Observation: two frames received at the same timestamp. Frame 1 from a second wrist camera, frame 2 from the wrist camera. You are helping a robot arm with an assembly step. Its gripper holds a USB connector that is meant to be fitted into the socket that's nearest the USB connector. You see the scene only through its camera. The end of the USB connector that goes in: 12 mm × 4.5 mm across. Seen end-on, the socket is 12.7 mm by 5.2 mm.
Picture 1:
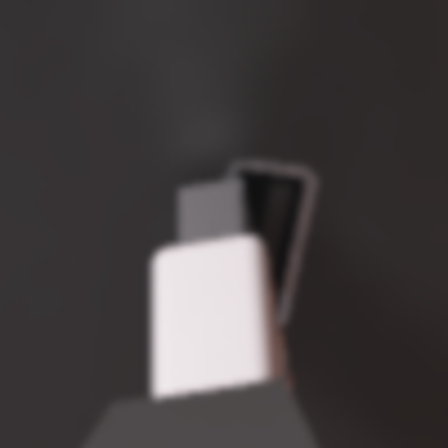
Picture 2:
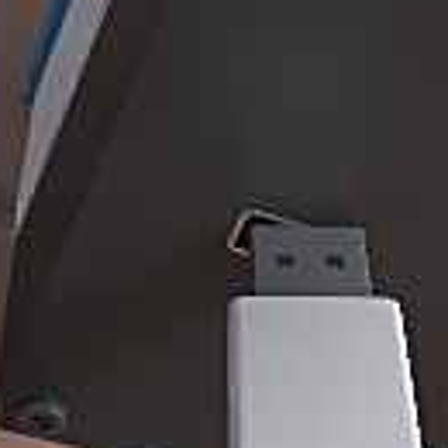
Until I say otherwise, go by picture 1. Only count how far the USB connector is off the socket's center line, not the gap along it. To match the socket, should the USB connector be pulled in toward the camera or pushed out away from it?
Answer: Pushed out

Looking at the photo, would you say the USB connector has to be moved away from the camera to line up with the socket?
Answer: Yes

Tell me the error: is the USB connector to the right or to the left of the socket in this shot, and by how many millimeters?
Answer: To the left, 2.5 millimeters

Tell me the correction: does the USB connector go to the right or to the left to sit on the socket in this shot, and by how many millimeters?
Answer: To the right, 2.5 millimeters

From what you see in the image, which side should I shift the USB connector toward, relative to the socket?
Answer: The right

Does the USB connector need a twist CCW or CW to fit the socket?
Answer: It needs a 20° twist CW.

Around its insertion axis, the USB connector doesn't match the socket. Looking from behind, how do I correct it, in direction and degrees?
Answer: Clockwise by 20°

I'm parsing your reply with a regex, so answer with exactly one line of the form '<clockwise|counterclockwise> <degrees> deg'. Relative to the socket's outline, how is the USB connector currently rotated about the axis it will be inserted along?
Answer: counterclockwise 20 deg
